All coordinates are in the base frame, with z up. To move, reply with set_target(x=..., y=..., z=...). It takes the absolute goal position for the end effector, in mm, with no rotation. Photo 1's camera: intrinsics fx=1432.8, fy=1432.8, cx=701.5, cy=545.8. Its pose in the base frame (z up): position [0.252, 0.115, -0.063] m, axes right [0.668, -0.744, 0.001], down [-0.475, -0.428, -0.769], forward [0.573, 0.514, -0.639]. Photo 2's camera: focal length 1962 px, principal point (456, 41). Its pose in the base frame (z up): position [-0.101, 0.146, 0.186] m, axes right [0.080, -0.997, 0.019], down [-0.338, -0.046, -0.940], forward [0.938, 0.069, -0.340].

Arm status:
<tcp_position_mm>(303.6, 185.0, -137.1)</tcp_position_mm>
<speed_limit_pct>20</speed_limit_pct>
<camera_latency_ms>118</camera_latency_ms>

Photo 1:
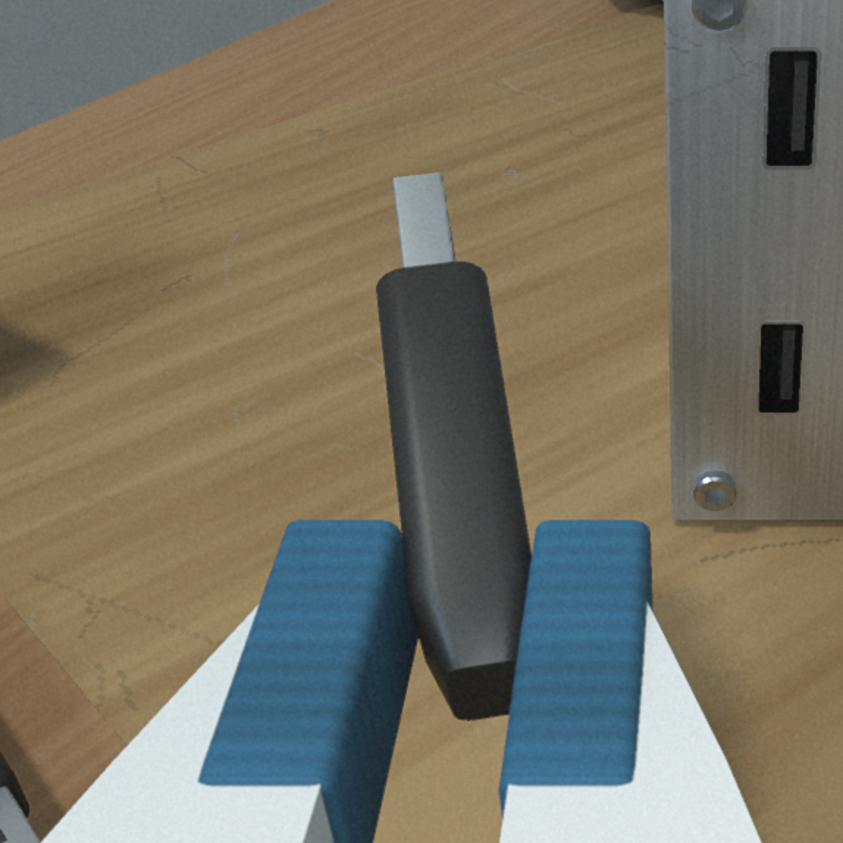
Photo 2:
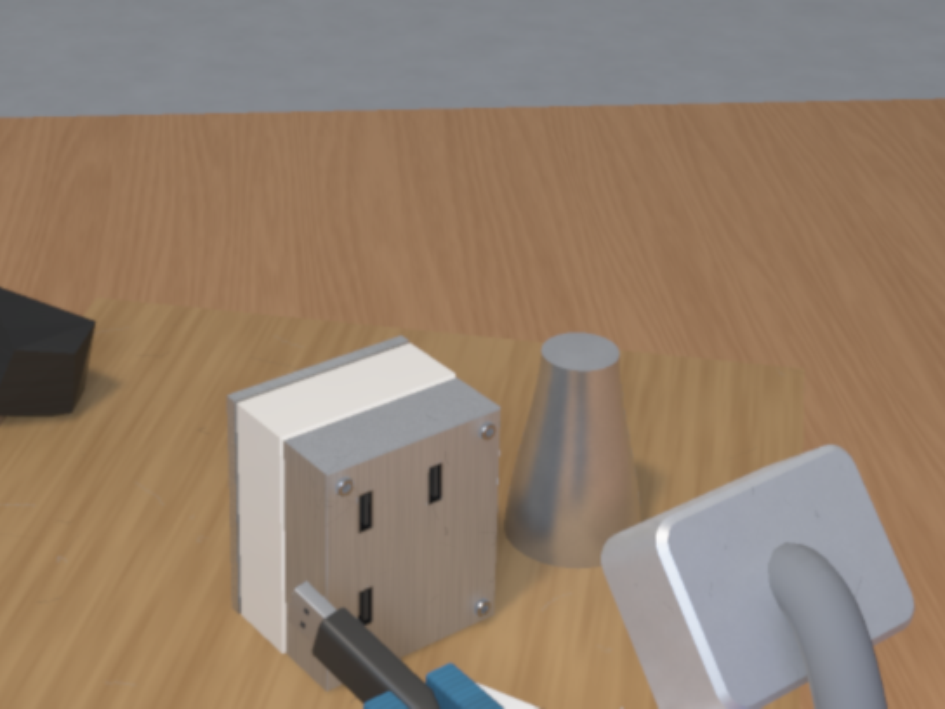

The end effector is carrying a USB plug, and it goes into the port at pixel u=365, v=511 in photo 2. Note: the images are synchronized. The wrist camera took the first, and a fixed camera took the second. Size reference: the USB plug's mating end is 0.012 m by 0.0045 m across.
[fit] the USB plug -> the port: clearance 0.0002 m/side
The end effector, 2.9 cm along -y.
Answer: set_target(x=303.6, y=156.0, z=-137.1)
